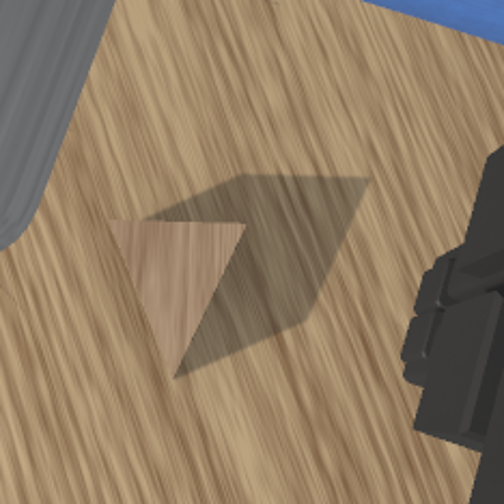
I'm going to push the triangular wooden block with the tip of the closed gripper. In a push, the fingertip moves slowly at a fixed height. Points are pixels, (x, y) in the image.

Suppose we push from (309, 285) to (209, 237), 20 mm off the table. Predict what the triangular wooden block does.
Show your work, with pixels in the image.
In the image, it goes mostly left.
The center of mass is at (175, 277).
The push's line passes above the center of mass.
Pushing left, above the center of mass, turns it counterclockwise.
Answer: It slides, and turns counterclockwise by about 35° (seen from above).
